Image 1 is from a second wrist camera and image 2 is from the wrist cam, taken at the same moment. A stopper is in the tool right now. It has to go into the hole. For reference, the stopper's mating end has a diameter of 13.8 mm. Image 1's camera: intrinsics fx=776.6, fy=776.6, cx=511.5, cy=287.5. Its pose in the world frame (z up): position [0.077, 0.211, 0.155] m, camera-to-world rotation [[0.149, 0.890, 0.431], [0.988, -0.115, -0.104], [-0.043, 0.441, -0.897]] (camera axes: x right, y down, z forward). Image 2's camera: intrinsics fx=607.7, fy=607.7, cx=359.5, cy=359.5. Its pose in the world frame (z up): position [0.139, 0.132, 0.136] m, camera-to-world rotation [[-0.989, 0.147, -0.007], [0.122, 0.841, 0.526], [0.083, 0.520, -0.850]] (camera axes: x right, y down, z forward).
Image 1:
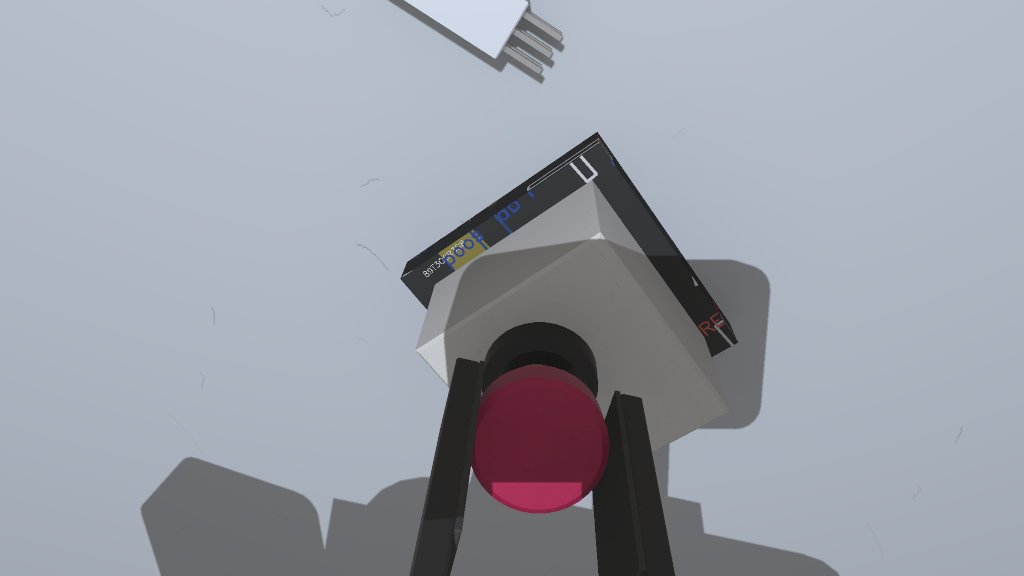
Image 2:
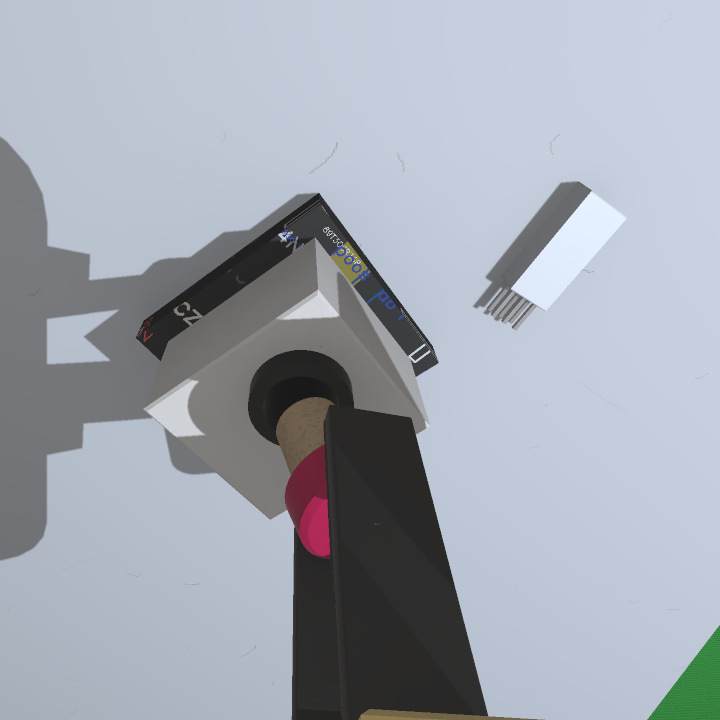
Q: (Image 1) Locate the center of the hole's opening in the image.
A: (539,386)

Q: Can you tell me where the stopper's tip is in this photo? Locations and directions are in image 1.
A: (536,400)

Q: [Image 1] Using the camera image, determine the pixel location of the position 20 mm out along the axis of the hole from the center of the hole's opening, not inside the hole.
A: (538,460)

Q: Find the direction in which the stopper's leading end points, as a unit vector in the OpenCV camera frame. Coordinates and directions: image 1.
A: [0.02, -0.13, 0.99]

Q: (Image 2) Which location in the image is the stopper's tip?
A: (308,425)

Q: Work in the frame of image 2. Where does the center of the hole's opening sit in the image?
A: (301,408)

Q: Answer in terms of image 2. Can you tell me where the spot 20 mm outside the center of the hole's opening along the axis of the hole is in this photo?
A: (301,480)

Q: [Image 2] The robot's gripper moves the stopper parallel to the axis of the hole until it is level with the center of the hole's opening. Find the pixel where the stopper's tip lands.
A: (307,406)

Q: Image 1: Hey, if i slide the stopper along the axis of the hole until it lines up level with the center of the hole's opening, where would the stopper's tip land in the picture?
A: (536,380)

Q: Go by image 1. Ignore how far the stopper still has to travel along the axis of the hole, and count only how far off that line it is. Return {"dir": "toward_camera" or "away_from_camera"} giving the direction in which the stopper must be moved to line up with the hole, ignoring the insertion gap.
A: {"dir": "away_from_camera"}

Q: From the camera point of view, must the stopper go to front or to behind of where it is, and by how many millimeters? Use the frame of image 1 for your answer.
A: To behind, 1.3 mm

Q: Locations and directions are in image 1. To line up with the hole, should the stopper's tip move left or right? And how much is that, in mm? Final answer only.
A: right, 0.5 mm

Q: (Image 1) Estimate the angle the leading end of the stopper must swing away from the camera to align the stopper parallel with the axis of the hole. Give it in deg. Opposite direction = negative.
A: -19

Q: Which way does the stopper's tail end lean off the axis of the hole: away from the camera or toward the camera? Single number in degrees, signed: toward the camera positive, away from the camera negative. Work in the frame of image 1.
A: +19

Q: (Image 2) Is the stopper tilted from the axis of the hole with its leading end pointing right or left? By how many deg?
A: left, 19°

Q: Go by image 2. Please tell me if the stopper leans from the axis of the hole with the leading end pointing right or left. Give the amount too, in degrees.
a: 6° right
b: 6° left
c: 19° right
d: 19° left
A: d
